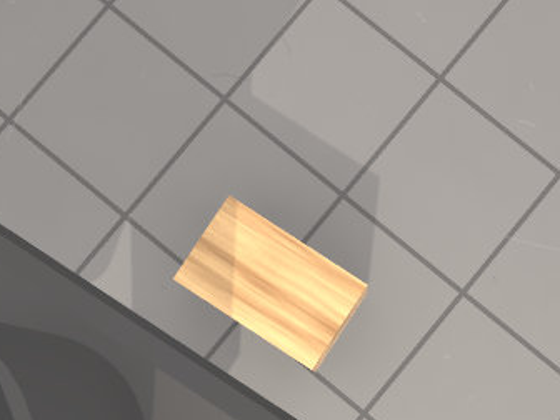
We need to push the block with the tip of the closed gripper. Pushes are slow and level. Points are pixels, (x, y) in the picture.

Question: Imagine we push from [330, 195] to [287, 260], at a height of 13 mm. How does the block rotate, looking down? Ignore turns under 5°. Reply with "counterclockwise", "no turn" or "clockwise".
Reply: no turn
